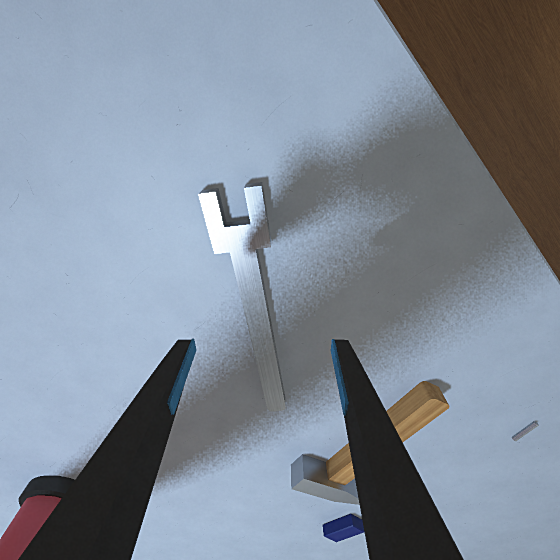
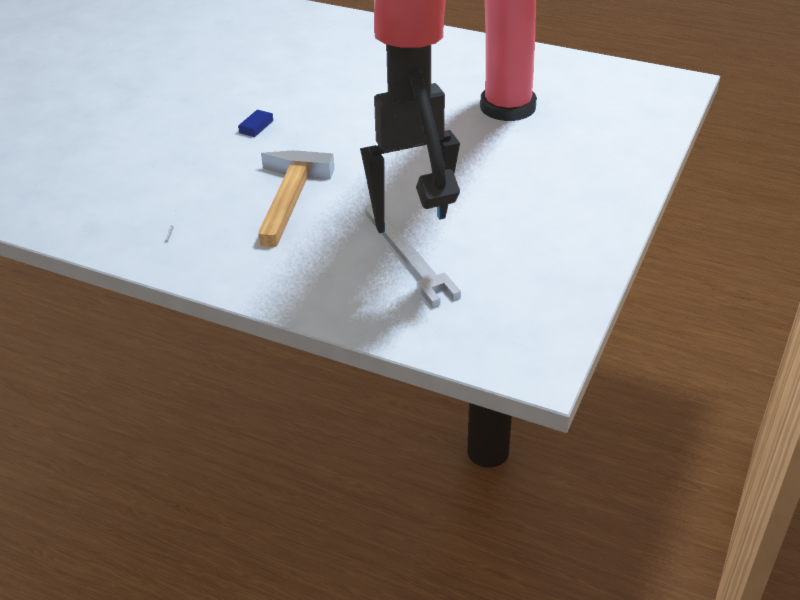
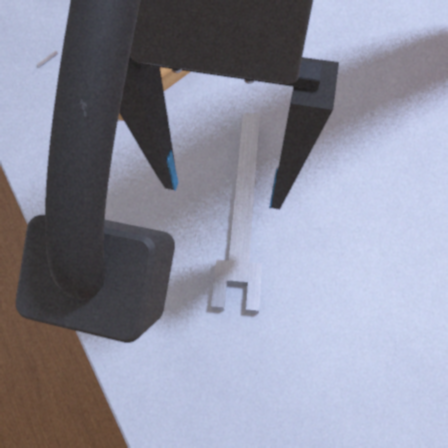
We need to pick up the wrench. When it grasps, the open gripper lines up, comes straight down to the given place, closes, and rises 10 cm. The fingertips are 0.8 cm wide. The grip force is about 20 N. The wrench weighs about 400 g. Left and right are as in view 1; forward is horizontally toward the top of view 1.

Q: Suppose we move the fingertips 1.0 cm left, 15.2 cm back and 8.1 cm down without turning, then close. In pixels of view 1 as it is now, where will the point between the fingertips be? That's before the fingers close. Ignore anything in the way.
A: (262, 401)

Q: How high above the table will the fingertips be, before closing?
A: 0.4 cm

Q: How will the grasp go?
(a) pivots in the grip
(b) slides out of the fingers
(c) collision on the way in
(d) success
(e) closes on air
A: a
